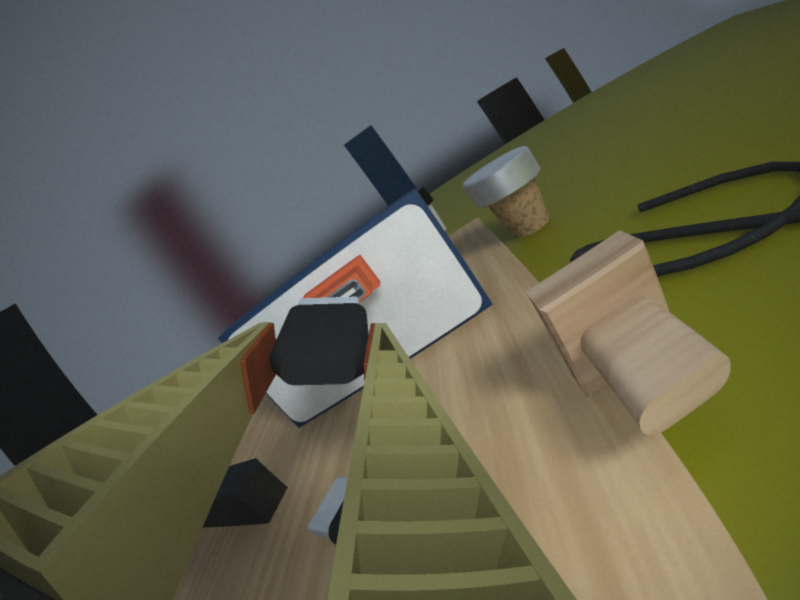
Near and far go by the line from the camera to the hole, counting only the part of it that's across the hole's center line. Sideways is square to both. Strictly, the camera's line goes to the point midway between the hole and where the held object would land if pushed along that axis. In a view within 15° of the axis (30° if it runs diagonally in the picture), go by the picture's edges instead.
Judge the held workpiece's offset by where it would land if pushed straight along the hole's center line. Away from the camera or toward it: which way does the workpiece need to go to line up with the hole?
away
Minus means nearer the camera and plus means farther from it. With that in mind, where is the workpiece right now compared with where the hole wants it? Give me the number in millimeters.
-1.0 mm
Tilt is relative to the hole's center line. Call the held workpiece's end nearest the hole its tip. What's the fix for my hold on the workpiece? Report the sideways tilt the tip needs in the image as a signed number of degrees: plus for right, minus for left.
3.9°
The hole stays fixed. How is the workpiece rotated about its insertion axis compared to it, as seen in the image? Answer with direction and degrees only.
clockwise 35.2 degrees
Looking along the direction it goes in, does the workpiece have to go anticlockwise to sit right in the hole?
Yes
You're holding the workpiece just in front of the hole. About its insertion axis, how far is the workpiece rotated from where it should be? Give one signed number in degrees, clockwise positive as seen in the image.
+35.2°
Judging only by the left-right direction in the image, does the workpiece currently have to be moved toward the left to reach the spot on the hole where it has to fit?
No
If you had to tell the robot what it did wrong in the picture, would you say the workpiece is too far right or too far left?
I'd say it's too far left.
